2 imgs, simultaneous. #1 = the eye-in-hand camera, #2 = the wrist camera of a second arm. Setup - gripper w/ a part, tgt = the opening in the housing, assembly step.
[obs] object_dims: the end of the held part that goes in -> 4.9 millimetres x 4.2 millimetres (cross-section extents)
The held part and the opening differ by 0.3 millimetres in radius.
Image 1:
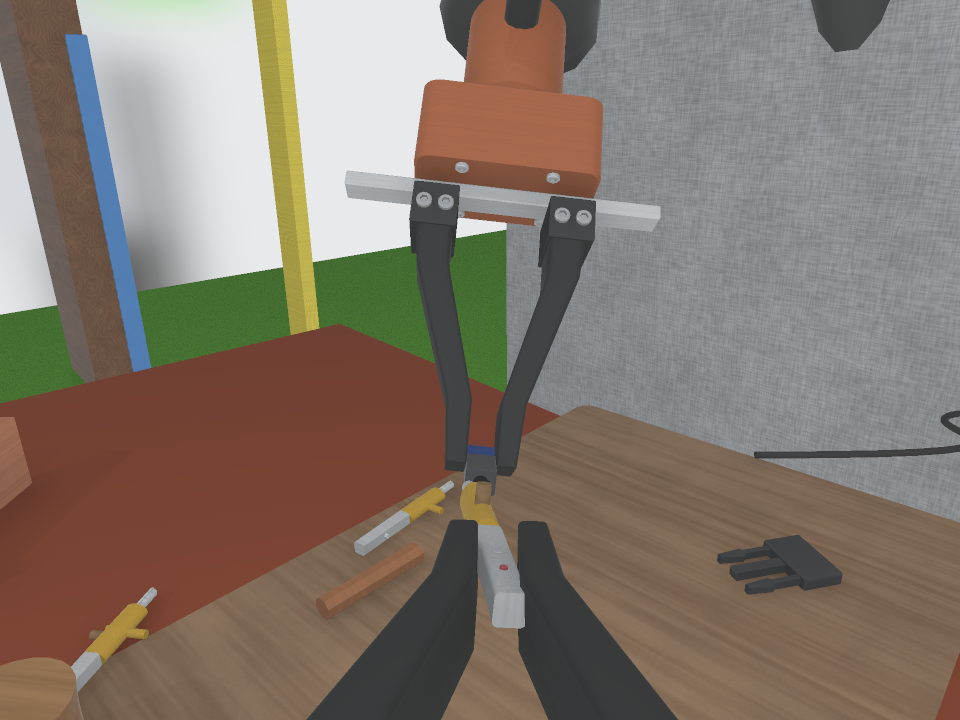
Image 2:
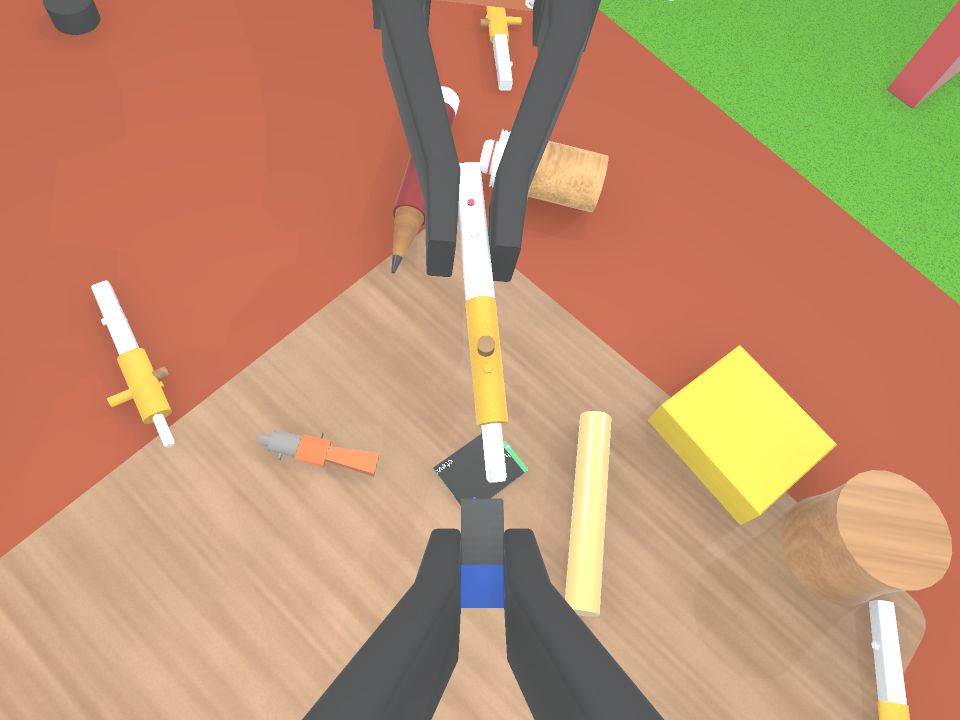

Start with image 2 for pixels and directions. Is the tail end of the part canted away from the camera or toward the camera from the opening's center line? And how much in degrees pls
toward, 5.0°

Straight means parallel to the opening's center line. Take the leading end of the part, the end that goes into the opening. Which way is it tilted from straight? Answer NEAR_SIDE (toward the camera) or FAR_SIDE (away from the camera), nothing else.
FAR_SIDE

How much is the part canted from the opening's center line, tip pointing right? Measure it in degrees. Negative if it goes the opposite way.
+5.3

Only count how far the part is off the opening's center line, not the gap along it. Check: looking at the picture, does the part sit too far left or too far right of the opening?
Too far right

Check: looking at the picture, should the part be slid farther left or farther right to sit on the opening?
Farther left

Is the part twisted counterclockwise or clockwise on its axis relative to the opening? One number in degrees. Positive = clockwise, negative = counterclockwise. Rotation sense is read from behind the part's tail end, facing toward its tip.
-0.2
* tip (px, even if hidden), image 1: (468, 486)
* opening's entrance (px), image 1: (480, 482)
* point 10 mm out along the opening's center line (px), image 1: (480, 494)
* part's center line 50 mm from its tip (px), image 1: (489, 547)
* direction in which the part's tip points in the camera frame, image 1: [-0.12, -0.12, 0.99]
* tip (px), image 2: (498, 481)
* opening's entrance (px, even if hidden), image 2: (482, 500)
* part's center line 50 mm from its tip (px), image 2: (478, 284)
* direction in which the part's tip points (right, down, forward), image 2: [0.10, 0.97, -0.21]
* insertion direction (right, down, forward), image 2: [0.00, 0.95, -0.30]
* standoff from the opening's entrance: 4 mm
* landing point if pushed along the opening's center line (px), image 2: (498, 500)
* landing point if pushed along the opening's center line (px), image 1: (468, 481)
